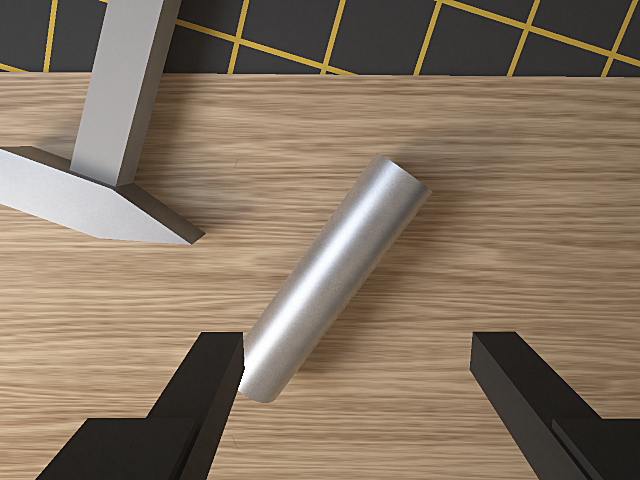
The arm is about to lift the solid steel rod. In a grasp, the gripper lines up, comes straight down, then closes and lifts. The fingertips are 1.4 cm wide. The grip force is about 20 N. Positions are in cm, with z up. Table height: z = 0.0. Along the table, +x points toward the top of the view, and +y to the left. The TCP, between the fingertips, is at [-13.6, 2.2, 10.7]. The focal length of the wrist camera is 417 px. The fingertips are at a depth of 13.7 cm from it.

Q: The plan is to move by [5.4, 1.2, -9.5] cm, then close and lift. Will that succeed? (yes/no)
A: no

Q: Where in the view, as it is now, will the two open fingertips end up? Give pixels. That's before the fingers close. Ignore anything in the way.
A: [252, 167] and [394, 166]

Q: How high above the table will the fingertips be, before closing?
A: 1.2 cm
